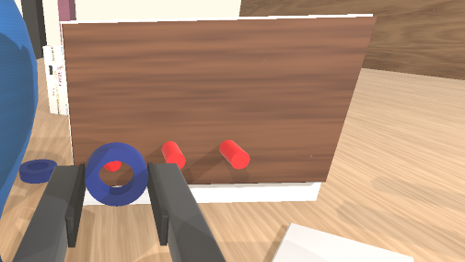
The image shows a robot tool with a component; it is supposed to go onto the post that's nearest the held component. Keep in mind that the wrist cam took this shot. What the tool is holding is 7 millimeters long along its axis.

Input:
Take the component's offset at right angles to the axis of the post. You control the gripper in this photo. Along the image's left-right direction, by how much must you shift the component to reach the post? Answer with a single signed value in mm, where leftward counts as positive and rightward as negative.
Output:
+1.6 mm
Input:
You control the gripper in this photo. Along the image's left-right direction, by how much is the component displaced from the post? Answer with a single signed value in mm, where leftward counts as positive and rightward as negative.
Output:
-1.6 mm
